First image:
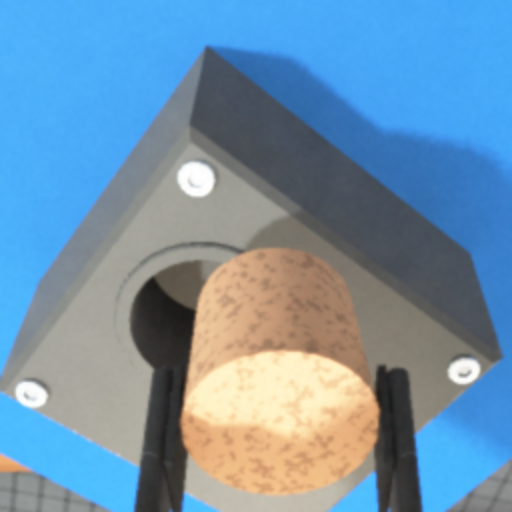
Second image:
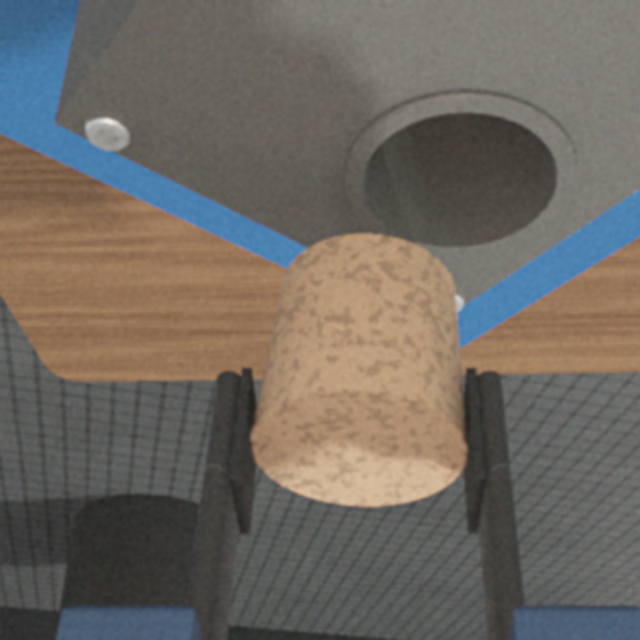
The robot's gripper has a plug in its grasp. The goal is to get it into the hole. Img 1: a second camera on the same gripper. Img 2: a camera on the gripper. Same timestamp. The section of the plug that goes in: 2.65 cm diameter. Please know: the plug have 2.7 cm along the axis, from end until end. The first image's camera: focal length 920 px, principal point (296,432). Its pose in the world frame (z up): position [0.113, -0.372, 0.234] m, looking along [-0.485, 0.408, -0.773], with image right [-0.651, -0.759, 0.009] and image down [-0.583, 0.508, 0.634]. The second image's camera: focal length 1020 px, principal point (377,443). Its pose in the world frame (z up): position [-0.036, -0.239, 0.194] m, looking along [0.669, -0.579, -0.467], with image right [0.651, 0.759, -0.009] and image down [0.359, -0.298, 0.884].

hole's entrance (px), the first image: (206,328)
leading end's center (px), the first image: (275,313)
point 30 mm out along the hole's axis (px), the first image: (192,434)
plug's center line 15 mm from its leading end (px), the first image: (278,374)
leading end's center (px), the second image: (369,296)
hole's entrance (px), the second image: (459,185)
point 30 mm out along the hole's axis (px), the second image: (466,367)
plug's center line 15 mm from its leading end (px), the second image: (363,380)
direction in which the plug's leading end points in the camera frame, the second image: [0.05, -0.84, 0.54]
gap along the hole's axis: 11.7 mm
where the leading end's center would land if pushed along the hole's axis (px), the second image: (370,232)
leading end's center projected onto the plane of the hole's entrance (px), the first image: (275,277)
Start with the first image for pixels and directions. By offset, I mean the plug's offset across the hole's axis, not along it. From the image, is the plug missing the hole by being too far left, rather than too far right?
No
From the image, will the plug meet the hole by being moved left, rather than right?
Yes
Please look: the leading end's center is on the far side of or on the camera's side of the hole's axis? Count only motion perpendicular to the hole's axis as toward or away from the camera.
camera's side
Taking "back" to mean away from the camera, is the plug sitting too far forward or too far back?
too far forward
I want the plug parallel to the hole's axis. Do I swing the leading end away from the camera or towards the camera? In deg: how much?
5° away
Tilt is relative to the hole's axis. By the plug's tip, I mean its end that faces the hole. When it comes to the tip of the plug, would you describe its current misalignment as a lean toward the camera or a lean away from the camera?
Toward
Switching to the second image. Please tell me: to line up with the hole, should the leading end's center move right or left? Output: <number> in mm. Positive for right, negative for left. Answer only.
13.0
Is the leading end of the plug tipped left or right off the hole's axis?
right
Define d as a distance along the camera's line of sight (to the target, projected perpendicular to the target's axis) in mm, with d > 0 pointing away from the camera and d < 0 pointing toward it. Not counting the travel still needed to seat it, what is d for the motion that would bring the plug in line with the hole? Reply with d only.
-9.7
